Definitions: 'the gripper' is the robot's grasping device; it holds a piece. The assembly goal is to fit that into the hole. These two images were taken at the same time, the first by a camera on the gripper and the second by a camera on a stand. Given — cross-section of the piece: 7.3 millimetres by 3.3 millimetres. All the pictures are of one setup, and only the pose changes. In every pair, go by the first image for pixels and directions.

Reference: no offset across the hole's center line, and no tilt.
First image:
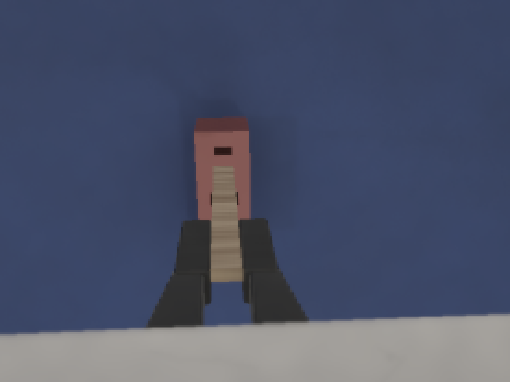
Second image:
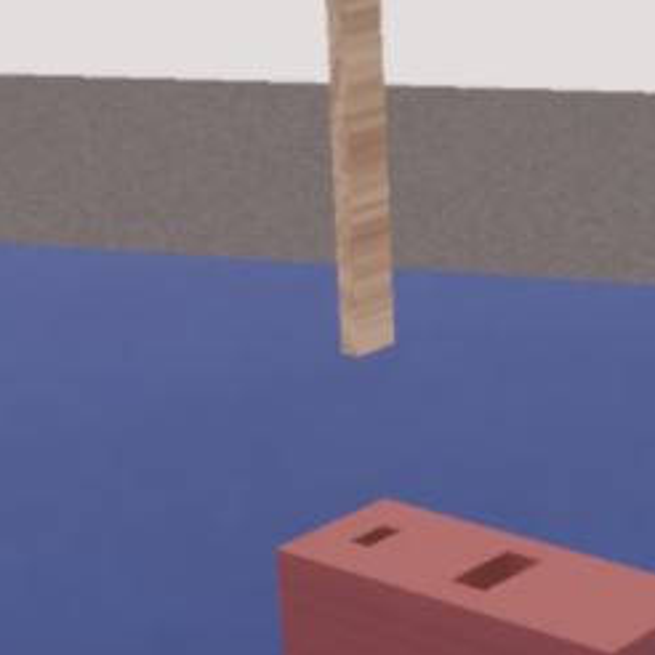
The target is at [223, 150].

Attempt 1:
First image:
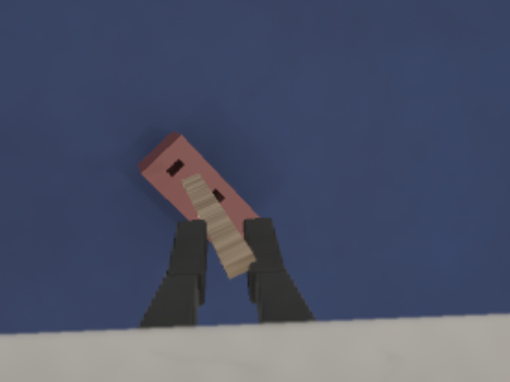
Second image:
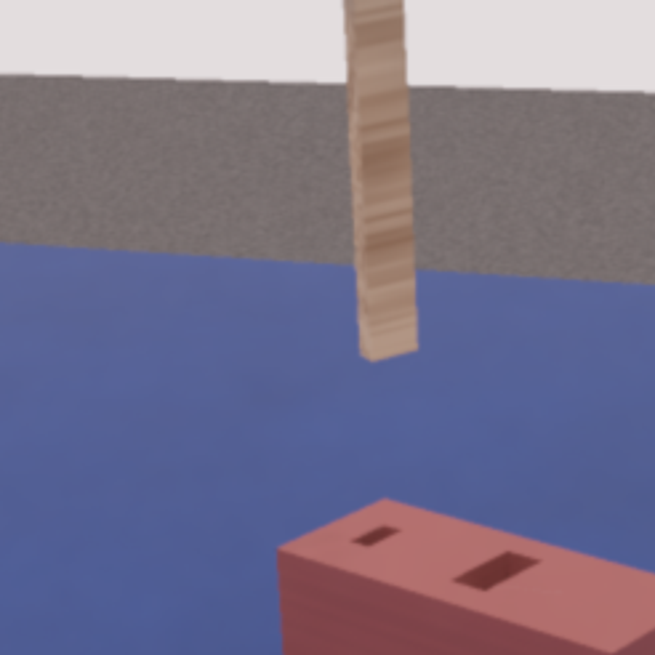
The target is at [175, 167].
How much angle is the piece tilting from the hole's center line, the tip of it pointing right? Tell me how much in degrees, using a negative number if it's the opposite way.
0.9
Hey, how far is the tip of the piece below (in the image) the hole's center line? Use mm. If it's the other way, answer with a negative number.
1.4
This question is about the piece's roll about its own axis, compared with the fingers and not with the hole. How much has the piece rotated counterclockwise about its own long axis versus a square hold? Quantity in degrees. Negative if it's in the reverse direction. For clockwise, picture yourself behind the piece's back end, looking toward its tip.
20.5
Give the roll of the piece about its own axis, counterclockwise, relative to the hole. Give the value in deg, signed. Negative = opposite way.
-19.8
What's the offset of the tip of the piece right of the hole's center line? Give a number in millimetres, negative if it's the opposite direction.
2.8
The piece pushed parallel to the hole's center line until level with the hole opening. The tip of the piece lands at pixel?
[182, 170]
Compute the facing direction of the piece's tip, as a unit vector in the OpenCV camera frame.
[-0.25, -0.29, 0.92]

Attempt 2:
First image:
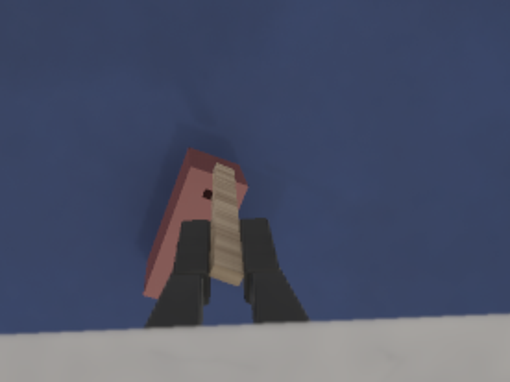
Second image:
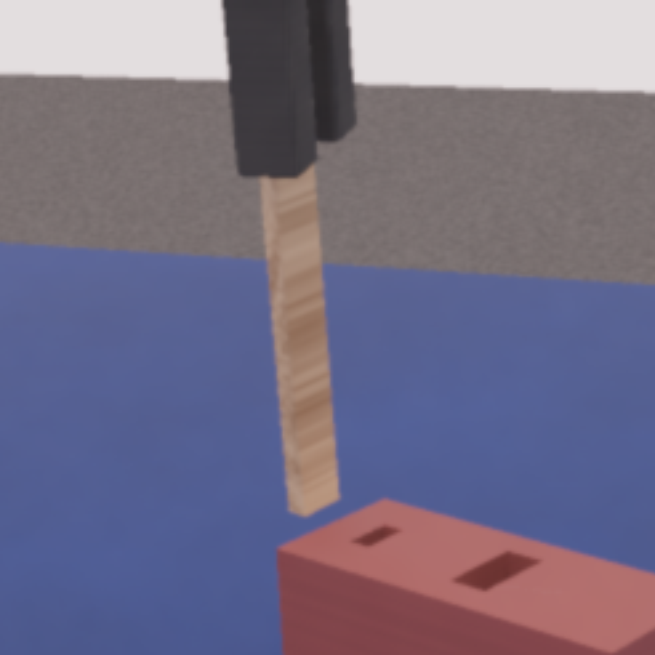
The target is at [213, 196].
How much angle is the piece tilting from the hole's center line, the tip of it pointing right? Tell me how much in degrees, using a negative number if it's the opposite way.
4.8
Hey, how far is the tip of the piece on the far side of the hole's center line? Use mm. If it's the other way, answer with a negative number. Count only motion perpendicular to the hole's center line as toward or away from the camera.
-9.9
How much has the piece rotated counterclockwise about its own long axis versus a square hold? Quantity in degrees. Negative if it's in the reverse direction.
-24.1
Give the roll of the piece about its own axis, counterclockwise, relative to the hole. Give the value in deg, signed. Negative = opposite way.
-1.8
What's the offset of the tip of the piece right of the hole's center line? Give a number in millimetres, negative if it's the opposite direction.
6.5
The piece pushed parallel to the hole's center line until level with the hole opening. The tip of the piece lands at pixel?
[223, 168]
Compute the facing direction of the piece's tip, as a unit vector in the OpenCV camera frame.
[-0.06, -0.37, 0.93]
